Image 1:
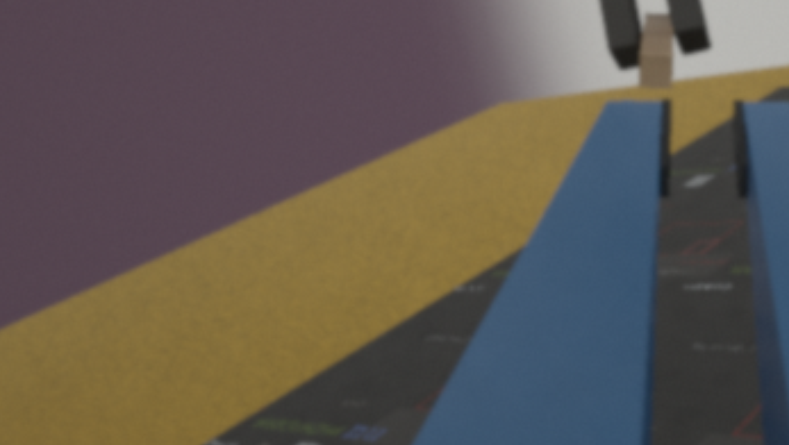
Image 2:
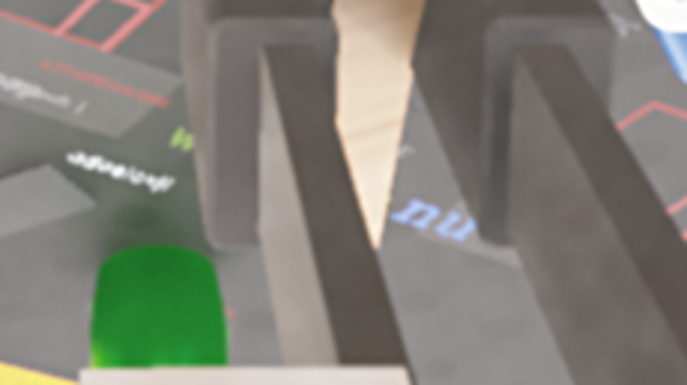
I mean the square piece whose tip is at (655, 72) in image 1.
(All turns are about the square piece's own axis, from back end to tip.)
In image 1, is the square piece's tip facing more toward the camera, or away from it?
toward
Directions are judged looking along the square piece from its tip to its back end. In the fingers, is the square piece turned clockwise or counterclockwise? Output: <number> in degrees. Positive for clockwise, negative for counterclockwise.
+17.6
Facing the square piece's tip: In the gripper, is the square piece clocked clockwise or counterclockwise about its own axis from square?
clockwise
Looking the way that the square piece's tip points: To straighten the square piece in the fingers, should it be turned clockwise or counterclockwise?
clockwise
